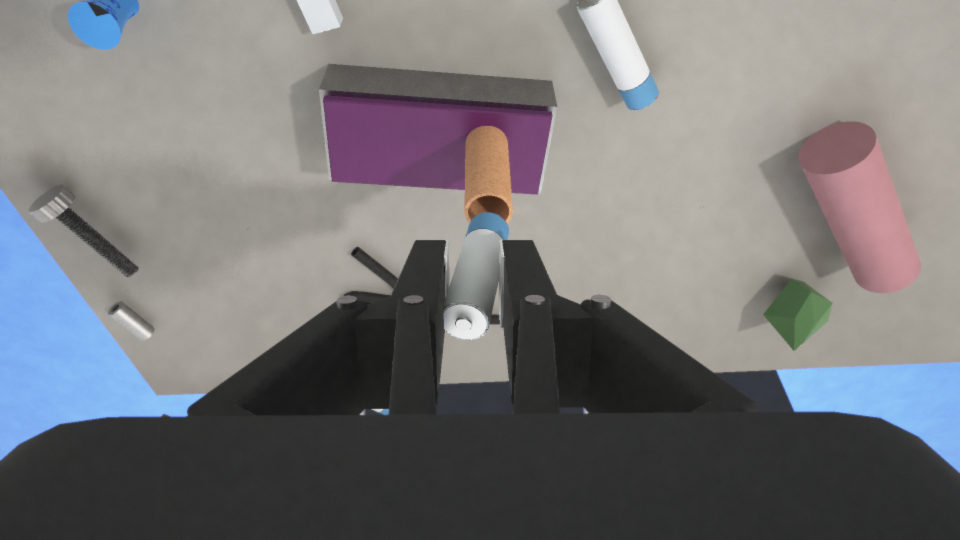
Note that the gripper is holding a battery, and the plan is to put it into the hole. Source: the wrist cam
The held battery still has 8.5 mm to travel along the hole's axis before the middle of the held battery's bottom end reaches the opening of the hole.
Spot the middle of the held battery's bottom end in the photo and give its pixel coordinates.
(489, 229)

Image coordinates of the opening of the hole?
(488, 212)

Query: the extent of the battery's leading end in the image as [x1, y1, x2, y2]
[469, 211, 509, 246]

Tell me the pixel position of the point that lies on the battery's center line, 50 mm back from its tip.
(464, 322)

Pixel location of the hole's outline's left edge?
(468, 212)

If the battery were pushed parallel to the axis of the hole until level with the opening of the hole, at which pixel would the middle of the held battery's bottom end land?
(488, 214)

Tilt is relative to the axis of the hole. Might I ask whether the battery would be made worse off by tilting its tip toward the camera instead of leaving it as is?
No

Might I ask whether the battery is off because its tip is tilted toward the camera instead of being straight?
No

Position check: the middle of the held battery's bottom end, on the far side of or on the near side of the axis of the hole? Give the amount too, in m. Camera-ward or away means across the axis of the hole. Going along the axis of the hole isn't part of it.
far side, 0.0010 m

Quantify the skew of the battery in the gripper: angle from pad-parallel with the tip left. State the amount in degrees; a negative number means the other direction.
-9.4
